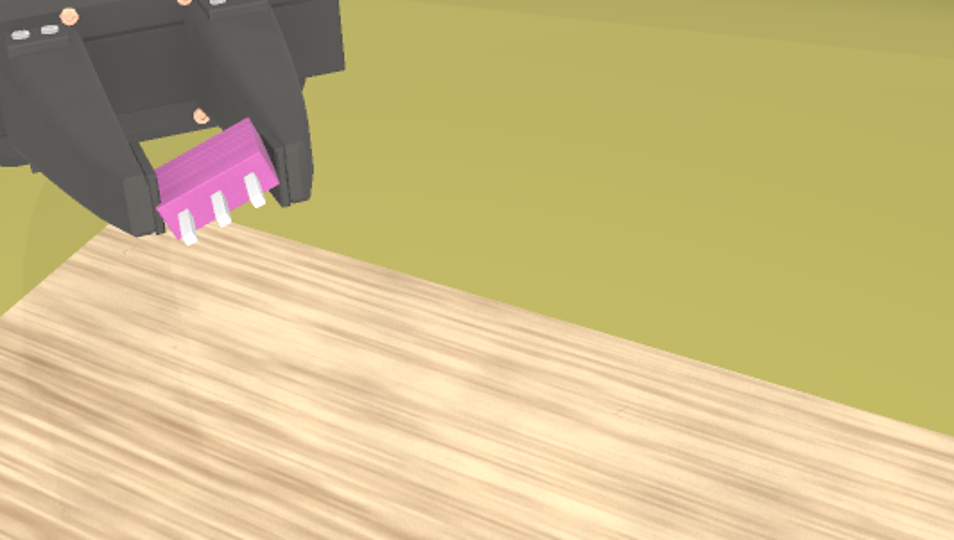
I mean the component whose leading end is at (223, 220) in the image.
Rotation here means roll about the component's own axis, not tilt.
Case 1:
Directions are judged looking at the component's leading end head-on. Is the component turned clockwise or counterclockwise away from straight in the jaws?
Counterclockwise
